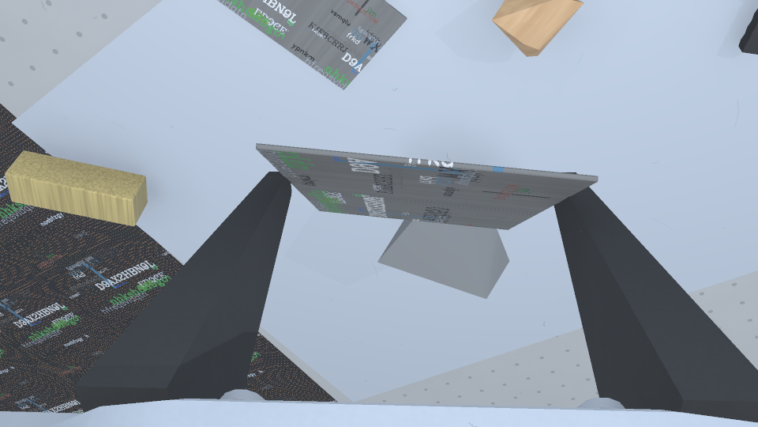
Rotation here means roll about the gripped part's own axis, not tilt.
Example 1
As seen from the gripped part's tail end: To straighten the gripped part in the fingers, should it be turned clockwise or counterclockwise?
Counterclockwise
